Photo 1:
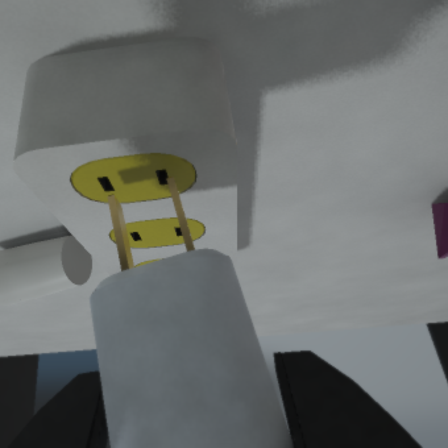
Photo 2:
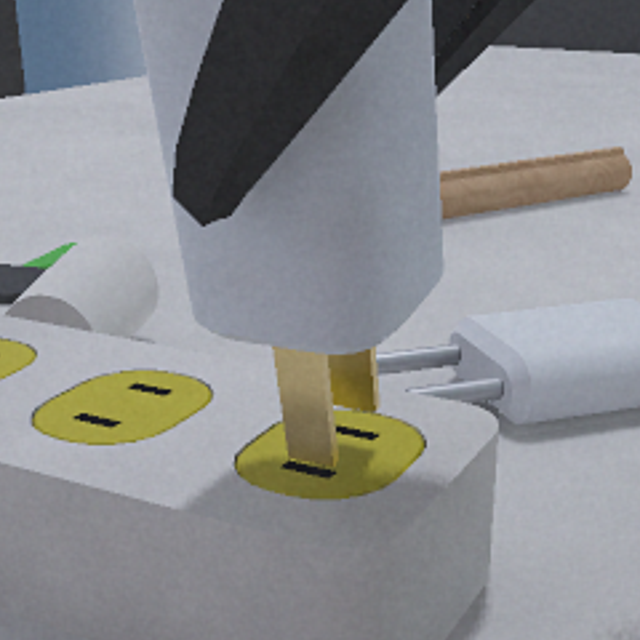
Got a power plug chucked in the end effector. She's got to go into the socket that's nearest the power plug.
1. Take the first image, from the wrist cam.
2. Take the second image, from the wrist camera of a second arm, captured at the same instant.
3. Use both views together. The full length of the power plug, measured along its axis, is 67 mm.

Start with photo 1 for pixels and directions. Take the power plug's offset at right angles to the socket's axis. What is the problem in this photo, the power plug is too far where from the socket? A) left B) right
B
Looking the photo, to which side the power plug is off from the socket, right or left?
Right
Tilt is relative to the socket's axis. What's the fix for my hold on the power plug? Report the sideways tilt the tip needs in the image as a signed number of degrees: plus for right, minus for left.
10°
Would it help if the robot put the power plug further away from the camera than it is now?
Yes
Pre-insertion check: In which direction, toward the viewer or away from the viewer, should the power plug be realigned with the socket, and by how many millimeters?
Away from the viewer, 2.1 mm
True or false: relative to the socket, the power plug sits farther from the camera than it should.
False
